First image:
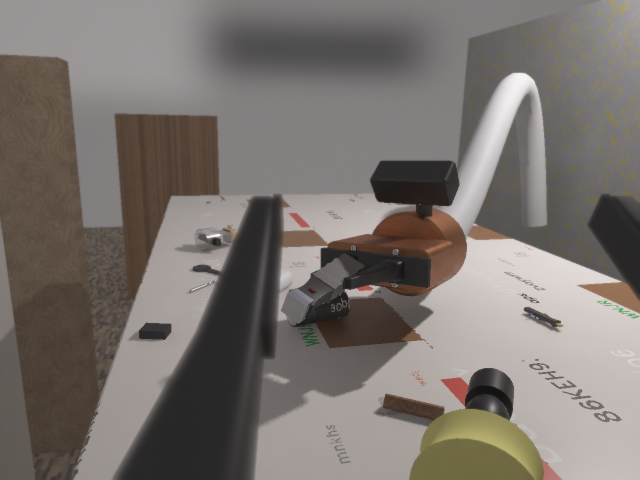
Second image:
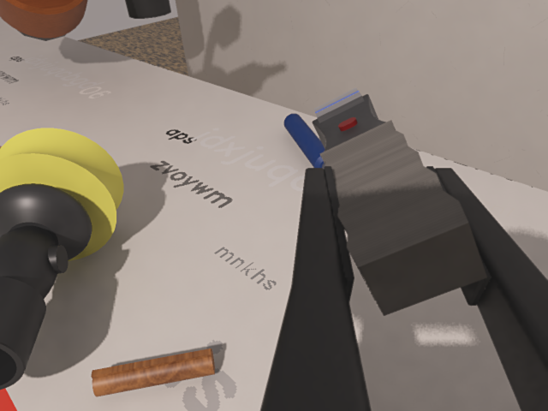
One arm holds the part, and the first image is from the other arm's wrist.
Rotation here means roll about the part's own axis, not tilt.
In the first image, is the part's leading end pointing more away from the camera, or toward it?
toward
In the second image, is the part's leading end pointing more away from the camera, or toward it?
away
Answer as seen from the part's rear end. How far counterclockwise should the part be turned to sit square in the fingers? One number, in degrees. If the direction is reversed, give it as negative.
-28
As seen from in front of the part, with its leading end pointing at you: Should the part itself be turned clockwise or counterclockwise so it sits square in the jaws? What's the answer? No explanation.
counterclockwise
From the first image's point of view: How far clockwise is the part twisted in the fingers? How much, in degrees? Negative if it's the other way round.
28
